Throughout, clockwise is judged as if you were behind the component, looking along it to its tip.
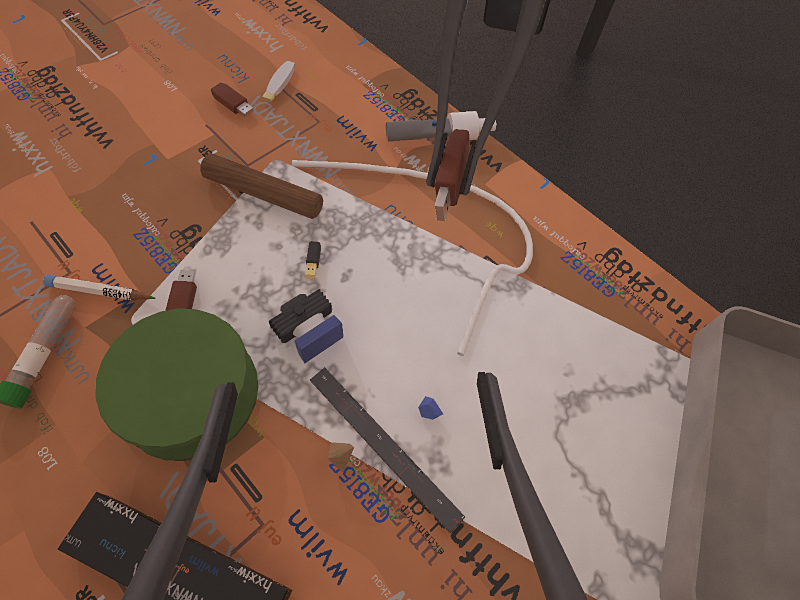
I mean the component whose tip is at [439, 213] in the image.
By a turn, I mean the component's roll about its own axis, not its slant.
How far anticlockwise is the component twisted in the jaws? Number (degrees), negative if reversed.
-13
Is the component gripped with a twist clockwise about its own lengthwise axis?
yes
